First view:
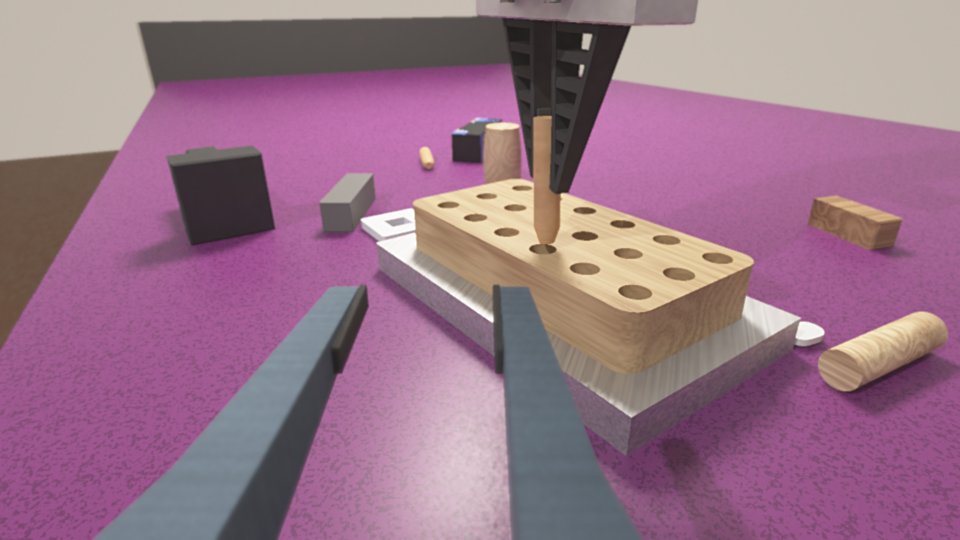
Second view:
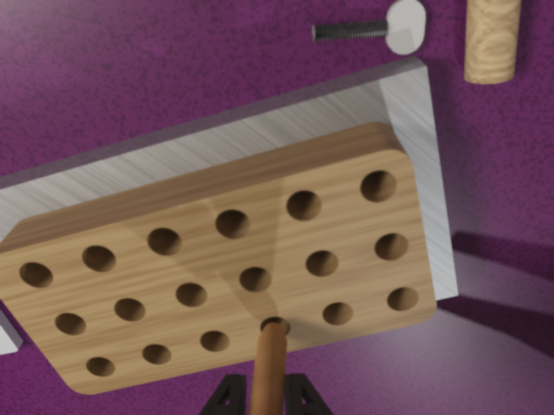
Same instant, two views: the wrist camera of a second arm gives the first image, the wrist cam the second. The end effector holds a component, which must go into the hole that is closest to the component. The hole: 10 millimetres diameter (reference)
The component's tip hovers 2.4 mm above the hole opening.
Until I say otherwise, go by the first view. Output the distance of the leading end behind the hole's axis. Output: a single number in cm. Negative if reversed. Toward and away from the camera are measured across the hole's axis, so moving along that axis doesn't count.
0.12
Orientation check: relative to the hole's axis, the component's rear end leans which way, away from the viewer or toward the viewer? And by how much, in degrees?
4° away
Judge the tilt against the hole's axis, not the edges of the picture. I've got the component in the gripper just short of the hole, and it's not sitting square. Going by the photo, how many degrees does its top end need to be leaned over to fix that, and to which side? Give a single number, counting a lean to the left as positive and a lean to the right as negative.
-2°
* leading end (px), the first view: [546, 241]
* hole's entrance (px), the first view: [542, 249]
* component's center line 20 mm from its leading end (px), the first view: [547, 186]
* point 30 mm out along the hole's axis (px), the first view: [545, 166]
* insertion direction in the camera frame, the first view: [0.01, 0.91, 0.42]
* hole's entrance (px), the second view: [275, 327]
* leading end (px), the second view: [273, 329]
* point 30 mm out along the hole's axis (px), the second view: [275, 407]
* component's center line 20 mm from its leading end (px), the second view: [268, 380]
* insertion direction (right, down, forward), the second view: [-0.01, -0.51, 0.86]
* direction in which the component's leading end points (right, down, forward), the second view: [0.06, -0.50, 0.86]
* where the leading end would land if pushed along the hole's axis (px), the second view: [273, 323]
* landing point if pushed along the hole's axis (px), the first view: [546, 247]
